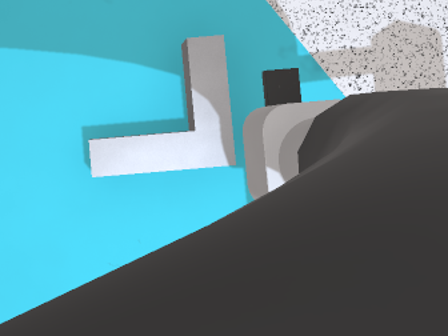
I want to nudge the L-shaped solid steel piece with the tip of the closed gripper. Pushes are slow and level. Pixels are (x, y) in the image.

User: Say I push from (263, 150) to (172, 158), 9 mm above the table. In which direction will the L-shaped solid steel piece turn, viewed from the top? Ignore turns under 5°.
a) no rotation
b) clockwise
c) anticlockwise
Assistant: b
